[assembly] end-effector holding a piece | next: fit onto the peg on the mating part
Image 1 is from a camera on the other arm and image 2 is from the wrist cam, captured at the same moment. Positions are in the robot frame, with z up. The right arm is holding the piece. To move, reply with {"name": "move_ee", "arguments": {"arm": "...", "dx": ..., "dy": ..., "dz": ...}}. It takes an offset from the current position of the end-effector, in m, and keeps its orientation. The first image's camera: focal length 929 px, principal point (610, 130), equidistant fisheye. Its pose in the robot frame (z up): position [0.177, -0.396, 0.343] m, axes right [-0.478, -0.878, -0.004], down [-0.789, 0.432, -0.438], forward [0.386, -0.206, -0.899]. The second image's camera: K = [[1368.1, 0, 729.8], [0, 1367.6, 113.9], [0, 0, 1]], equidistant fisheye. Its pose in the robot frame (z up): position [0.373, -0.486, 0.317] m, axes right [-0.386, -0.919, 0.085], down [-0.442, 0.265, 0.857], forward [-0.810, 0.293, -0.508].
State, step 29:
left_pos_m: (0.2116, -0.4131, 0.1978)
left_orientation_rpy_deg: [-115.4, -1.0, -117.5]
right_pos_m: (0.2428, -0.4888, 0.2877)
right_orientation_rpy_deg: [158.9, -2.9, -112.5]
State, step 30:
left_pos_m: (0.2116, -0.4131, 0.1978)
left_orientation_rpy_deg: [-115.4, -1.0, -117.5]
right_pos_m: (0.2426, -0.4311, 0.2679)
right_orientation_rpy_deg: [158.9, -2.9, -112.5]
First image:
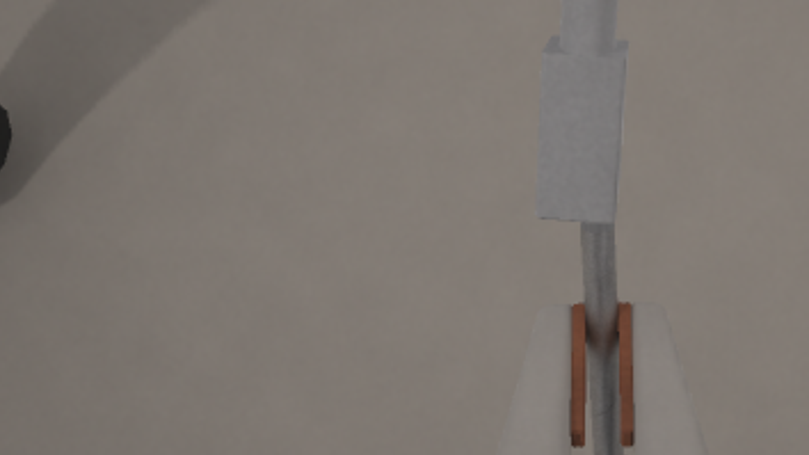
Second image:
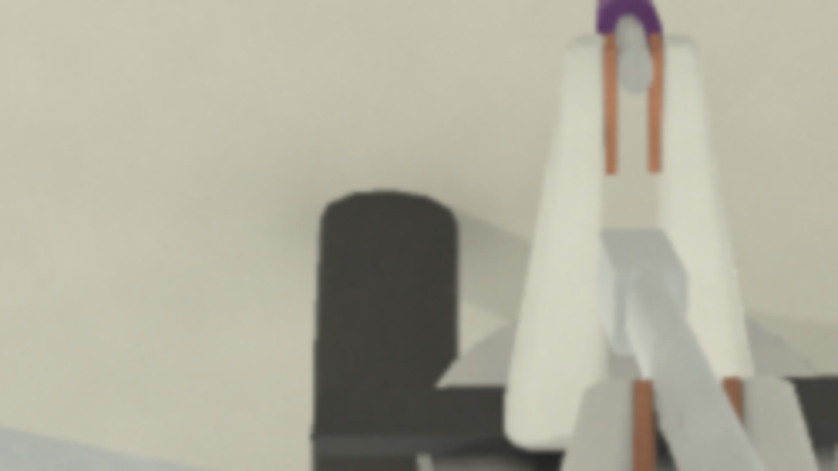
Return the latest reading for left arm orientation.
[-115.4, -1.0, -117.5]
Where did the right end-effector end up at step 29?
(0.2428, -0.4888, 0.2877)
